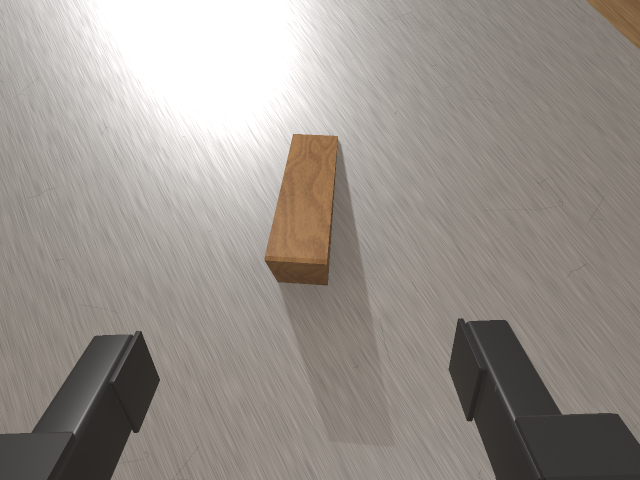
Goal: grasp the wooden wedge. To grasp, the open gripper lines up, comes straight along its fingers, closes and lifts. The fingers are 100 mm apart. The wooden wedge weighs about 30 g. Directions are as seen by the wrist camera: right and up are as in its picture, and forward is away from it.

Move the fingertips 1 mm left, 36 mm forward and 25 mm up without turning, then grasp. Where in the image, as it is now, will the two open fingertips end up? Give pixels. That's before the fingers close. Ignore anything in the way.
(184, 270) and (420, 261)

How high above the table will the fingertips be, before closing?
34 mm

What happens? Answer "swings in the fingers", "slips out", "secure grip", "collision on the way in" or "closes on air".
secure grip
